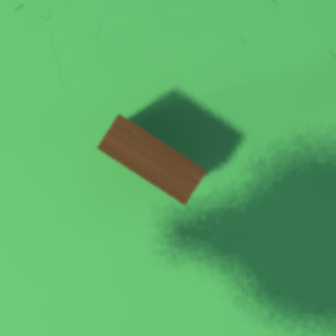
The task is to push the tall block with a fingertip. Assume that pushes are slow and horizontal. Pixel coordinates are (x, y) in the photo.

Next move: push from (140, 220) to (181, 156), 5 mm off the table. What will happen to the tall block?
It slides, and turns counterclockwise by about 40° (seen from above).
